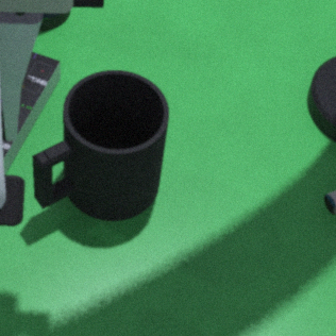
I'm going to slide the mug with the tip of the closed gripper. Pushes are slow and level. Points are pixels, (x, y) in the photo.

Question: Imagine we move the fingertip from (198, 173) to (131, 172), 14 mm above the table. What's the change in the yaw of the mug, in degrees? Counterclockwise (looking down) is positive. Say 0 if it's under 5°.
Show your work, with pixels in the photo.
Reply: In the photo, it goes mostly left.
The center of mass is at (106, 155). Projected to the push's height, it's at (105, 173).
The push's line passes through the center of mass.
Pushing left, through the center of mass, slides it with almost no turn.
Answer: 0
